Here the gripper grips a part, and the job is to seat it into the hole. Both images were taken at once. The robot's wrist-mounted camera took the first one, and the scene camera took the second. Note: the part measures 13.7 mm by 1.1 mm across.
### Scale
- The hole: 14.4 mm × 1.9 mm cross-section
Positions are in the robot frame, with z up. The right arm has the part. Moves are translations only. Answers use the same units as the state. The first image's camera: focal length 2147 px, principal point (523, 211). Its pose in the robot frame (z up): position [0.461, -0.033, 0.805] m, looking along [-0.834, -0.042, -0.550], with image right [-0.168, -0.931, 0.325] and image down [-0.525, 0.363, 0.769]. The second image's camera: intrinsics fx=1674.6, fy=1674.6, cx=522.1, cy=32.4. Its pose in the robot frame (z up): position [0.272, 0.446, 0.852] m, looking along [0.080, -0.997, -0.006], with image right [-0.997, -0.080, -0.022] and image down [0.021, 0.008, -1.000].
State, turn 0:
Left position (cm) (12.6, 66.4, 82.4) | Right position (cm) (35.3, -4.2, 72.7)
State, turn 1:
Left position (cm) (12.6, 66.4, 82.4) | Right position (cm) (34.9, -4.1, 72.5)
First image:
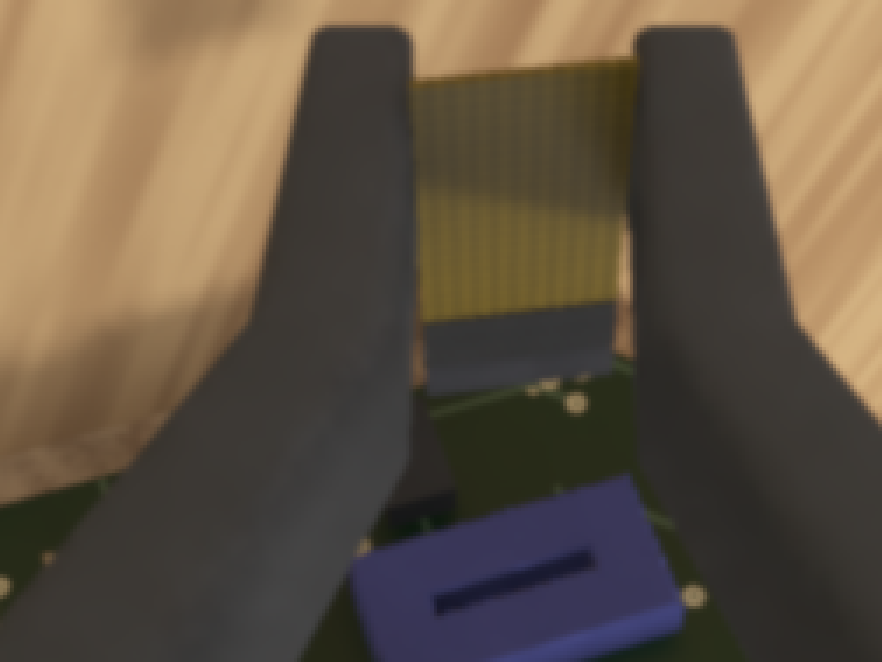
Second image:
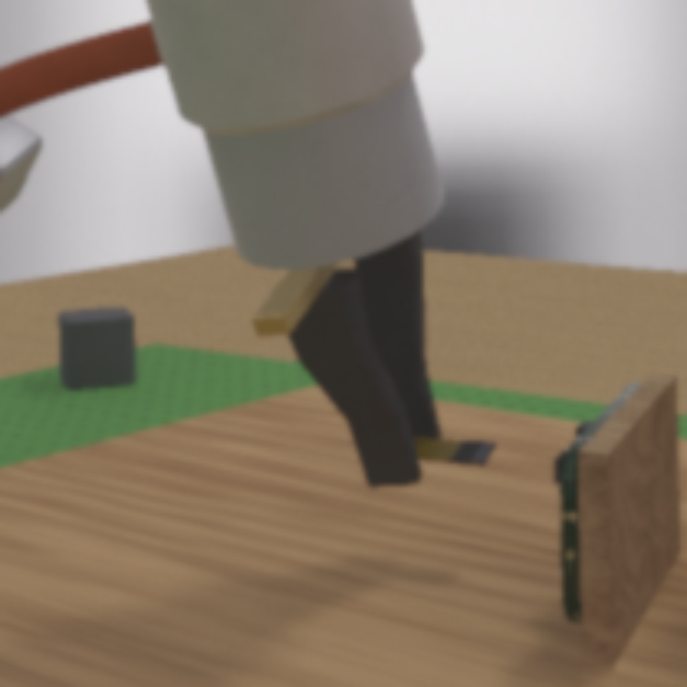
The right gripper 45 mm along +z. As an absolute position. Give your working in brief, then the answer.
Now at (34.9, -4.1, 72.5)
Move by (0.0, 0.0, 4.5)
x: 34.9 + 0.0 = 34.9
y: -4.1 + 0.0 = -4.1
z: 72.5 + 4.5 = 77.0
So: (34.9, -4.1, 77.0)

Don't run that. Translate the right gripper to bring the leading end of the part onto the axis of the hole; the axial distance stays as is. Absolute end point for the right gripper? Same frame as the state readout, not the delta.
(34.9, -4.1, 72.5)
